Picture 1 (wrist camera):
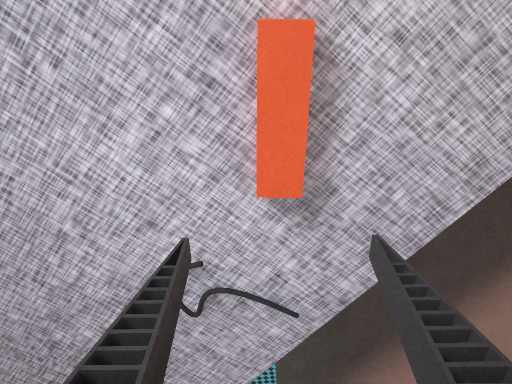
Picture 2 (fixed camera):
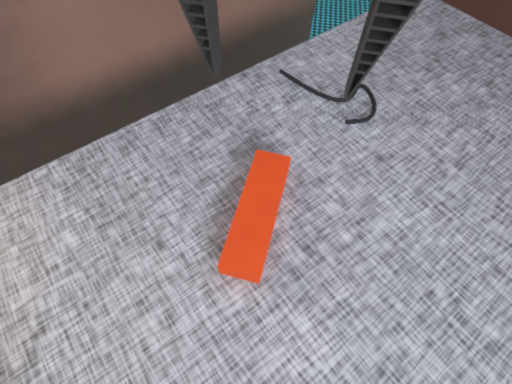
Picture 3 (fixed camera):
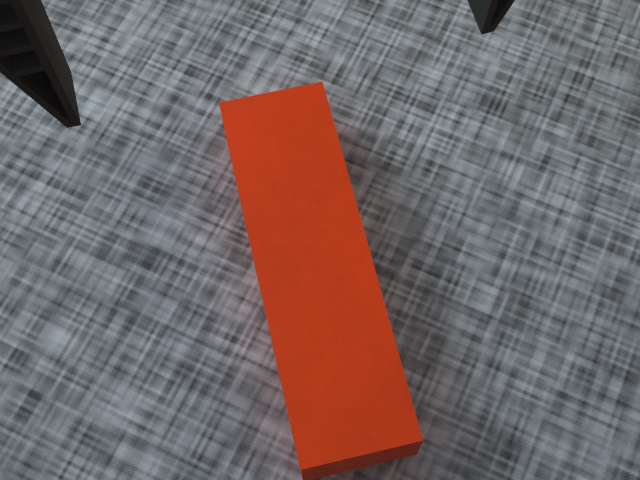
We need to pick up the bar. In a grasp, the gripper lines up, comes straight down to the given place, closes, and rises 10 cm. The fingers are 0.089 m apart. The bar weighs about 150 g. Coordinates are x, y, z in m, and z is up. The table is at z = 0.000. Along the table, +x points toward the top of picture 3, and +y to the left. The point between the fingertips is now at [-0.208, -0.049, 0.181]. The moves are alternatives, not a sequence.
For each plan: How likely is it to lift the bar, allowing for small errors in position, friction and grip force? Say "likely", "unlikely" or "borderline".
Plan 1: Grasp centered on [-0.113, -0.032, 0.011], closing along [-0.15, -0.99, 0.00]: unlikely
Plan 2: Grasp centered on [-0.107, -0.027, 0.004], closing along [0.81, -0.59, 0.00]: unlikely
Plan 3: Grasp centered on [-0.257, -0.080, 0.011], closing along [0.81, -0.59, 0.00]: unlikely
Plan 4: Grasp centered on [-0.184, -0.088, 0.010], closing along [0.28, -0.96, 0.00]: unlikely
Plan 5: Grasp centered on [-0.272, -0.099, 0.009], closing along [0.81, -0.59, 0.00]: unlikely
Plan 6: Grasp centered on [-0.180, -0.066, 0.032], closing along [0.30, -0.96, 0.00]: unlikely
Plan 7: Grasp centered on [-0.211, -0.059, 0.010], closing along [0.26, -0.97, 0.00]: likely
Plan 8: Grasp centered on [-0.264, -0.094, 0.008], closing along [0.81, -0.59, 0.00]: unlikely
